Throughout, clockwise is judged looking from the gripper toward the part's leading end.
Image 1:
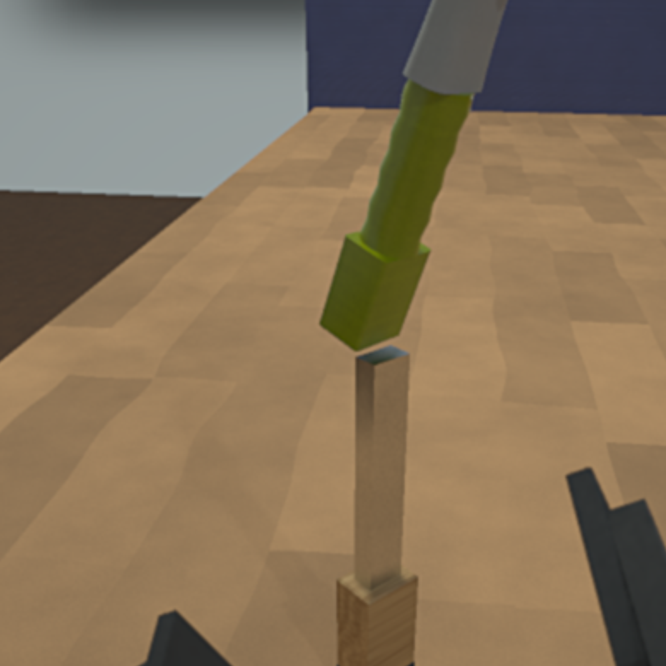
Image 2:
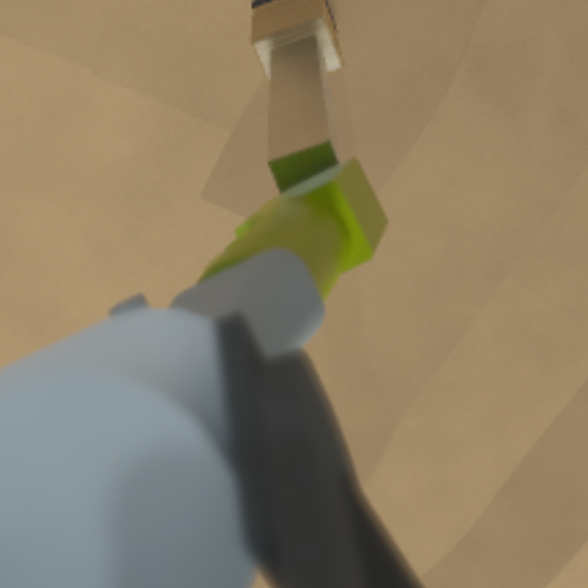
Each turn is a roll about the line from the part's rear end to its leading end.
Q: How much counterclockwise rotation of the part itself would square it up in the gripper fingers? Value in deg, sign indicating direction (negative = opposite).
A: -6
